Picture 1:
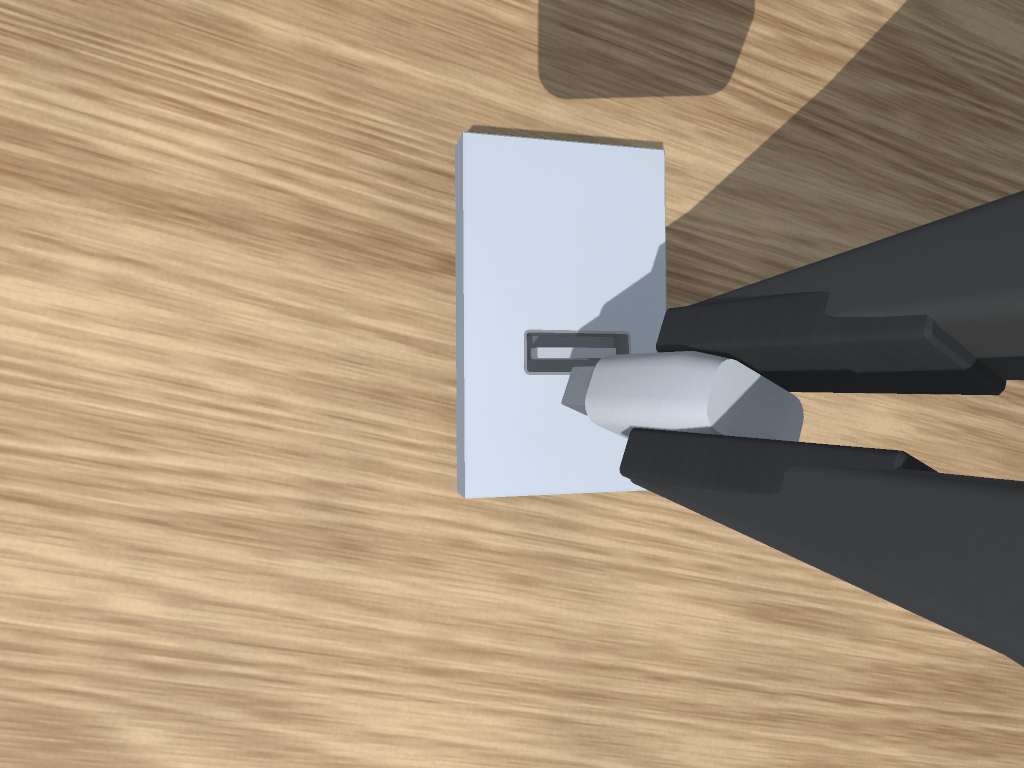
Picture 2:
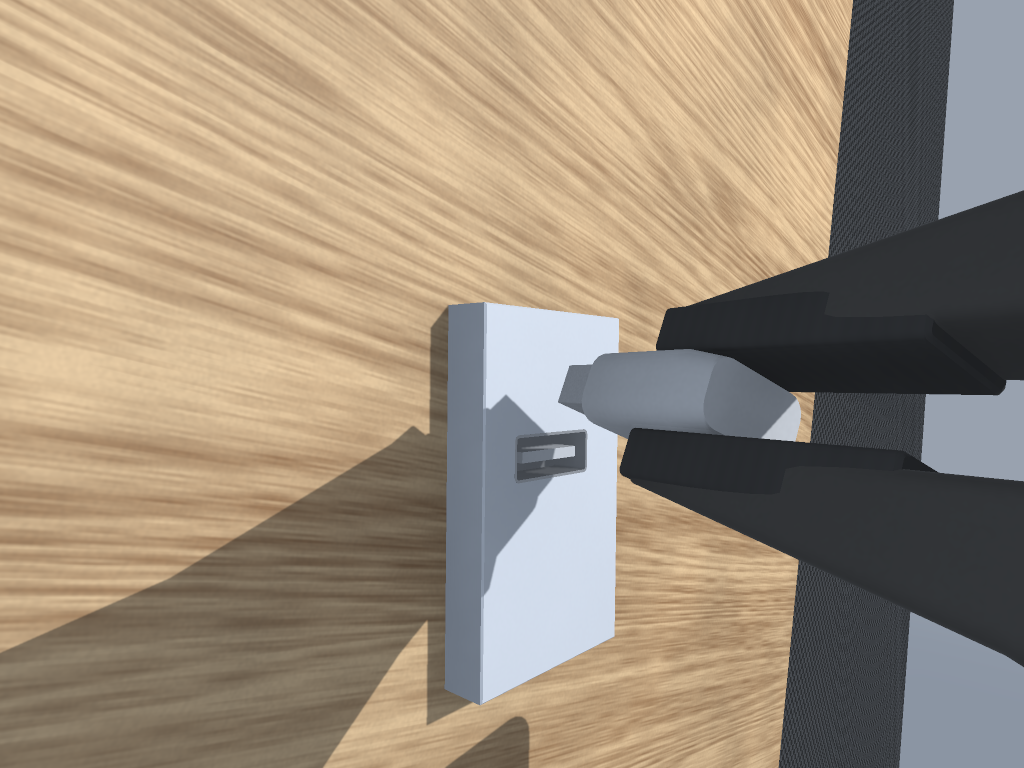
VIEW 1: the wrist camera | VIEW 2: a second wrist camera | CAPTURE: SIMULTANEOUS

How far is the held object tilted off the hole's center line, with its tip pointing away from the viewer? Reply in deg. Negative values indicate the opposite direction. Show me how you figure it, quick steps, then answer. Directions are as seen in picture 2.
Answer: If it were straight, the held object would be seen about 56° from end-on
It's seen about 39° from end-on
Its tail end leans 56 - 39 = 17° toward the viewer, so its tip points away from the viewer
=> 17
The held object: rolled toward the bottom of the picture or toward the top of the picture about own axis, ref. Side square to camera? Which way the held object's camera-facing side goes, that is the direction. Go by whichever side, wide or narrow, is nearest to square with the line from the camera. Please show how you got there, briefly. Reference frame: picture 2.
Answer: Across its tip, its midline runs from (600, 422) to (611, 386)
Square to the camera, that would run from (605, 423) to (607, 385)
So it's rolled about 18° toward the top of the picture
=> up
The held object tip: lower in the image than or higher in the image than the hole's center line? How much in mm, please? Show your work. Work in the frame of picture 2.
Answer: Tip at (606, 404), hole at (553, 454)
Gap along the axis ≈ 12.5 mm
Pushed straight in, it lands at (550, 401)
Its miss has a component of 52.7 px toward the top of the picture
Scale that way ≈ 5.29 px/mm
Offset = 52.7 / 5.29 = 10.0 mm
=> higher, 10.0 mm
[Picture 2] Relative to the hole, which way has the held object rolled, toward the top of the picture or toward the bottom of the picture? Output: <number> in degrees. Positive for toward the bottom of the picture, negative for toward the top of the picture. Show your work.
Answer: Across its tip, its midline runs from (600, 422) to (611, 386)
Matched to the hole, that would run from (606, 423) to (606, 385)
So it's rolled about 21° toward the top of the picture
=> -21
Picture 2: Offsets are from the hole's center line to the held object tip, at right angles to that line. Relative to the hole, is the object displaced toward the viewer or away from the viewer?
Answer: Toward the viewer
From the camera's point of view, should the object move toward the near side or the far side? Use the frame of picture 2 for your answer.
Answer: Toward the far side.
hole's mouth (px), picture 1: (578, 352)
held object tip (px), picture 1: (609, 405)
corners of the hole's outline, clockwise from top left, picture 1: (526, 332), (628, 333), (628, 372), (526, 372)
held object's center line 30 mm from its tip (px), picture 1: (747, 412)
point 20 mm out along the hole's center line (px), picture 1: (619, 345)
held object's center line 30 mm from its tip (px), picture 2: (744, 410)
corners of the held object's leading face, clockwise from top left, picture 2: (568, 364), (651, 406), (641, 441), (556, 402)
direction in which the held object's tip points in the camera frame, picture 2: [-0.52, 0.00, 0.85]
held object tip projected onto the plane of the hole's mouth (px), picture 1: (584, 404)
